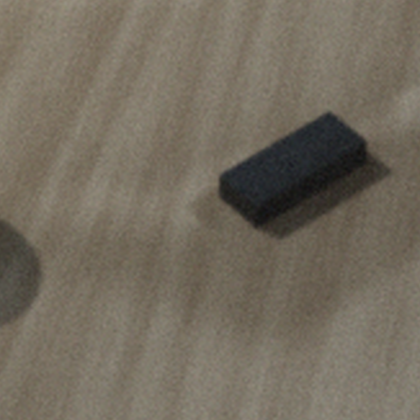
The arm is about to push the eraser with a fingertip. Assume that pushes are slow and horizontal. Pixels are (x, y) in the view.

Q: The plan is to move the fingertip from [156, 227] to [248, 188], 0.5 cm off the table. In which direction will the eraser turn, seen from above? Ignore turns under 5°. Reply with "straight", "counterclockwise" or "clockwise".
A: straight
